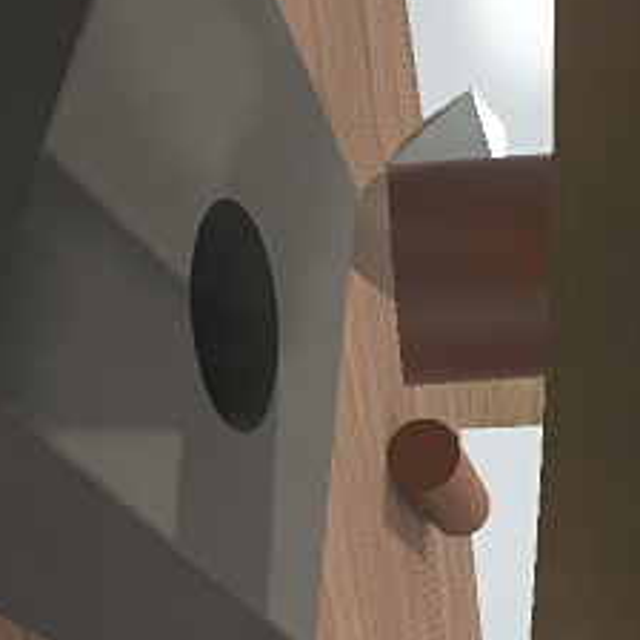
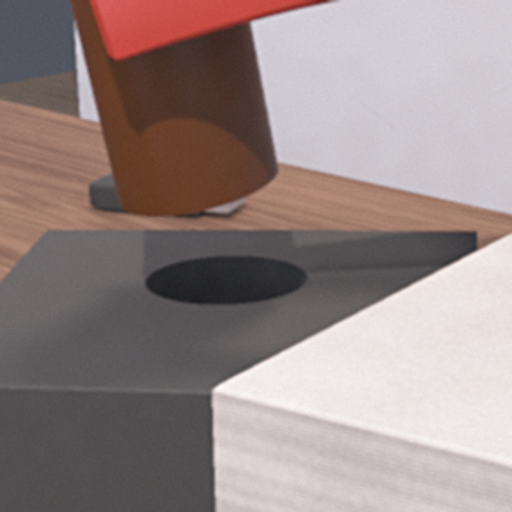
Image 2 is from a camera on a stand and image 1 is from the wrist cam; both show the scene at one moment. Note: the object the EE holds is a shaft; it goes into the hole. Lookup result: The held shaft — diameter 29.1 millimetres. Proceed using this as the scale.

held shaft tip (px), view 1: [396, 274]
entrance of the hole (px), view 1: [239, 315]
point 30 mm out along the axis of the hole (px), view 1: [469, 296]
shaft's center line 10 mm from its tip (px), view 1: [473, 269]
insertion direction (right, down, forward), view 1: [-0.97, 0.03, 0.26]
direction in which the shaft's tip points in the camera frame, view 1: [-1.00, 0.06, 0.07]
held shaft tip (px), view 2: [198, 185]
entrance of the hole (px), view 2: [225, 279]
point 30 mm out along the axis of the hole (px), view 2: [221, 119]
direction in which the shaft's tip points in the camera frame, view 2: [0.24, 0.87, 0.44]
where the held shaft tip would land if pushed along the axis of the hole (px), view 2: [201, 289]
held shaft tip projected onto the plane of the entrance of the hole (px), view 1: [254, 287]
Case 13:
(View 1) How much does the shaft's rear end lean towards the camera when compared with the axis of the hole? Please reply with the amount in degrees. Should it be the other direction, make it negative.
-11
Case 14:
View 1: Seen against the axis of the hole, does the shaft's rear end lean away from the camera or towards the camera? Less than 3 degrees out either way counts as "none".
away
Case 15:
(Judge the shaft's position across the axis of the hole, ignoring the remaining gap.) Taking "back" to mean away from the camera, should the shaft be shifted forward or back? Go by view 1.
forward
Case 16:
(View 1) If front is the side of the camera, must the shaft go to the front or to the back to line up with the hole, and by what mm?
To the front, 6.6 mm.
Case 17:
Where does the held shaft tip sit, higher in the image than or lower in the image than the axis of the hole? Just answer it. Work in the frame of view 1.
higher
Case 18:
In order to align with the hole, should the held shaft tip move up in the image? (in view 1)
no
